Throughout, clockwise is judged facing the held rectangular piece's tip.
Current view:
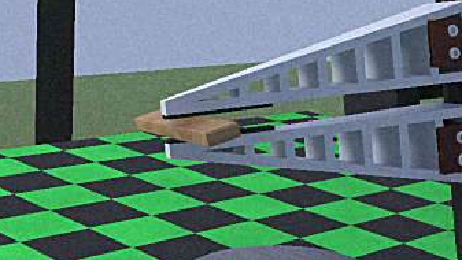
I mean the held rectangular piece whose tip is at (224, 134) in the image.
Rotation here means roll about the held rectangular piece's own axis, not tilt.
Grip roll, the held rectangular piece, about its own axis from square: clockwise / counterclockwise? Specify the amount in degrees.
12° counterclockwise
